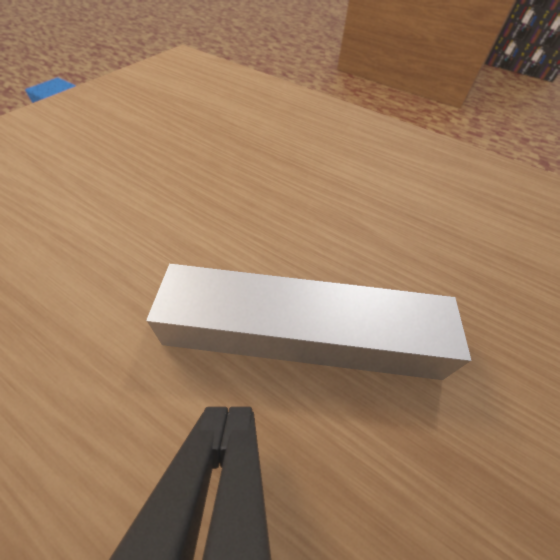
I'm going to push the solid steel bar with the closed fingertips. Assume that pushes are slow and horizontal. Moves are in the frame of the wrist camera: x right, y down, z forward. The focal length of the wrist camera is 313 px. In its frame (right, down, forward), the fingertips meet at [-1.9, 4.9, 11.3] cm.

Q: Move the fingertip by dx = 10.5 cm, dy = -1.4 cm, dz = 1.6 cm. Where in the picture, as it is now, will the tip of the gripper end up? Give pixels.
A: [488, 365]

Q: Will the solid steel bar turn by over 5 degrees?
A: No

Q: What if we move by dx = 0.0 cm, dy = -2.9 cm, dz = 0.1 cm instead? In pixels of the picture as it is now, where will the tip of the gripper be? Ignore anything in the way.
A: [229, 334]

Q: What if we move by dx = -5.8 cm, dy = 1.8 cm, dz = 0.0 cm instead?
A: [68, 465]

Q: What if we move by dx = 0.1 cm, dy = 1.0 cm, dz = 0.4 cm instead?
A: [232, 437]
